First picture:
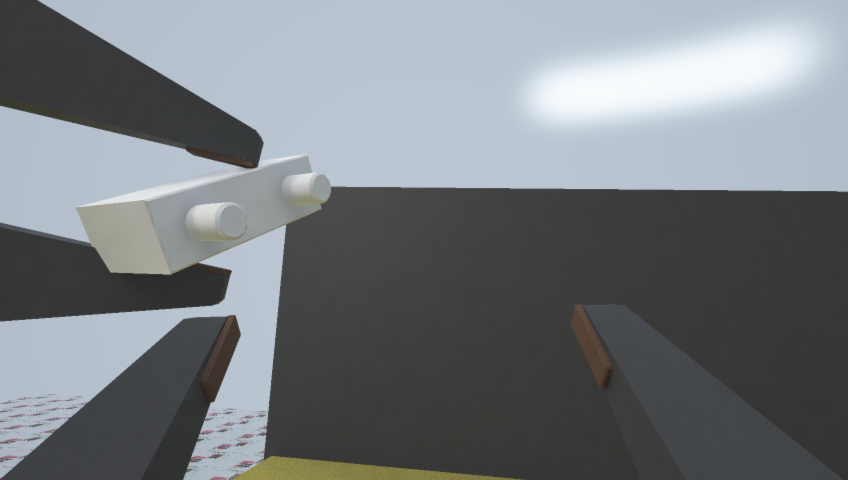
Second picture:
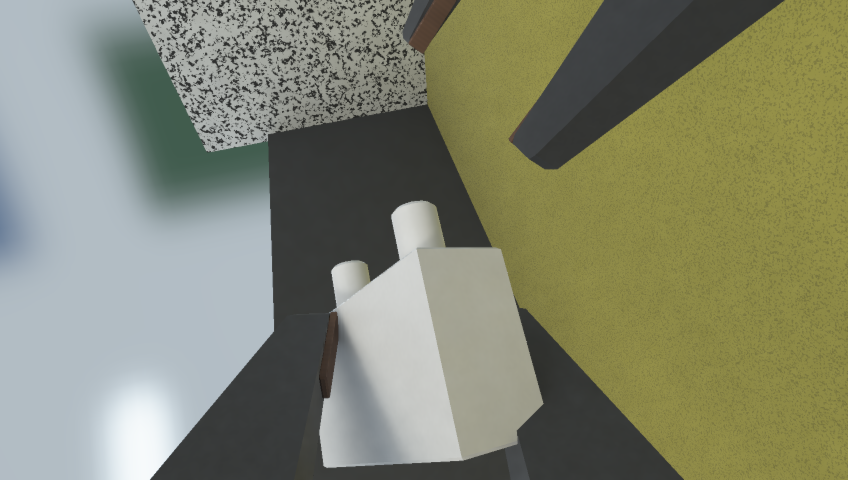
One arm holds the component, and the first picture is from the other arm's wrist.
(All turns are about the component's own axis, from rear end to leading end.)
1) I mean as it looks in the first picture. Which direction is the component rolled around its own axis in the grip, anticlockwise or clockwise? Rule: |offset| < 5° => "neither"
anticlockwise

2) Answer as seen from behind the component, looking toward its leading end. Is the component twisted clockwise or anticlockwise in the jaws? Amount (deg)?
clockwise, 30.1°
